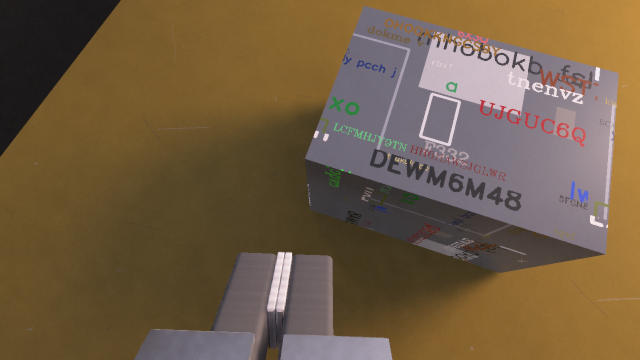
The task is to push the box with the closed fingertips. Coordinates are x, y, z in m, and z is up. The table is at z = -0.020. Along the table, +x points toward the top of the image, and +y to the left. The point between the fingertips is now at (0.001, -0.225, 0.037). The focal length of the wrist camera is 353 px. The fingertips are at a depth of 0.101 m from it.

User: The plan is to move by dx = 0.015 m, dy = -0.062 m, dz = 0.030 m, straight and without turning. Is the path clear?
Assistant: Yes
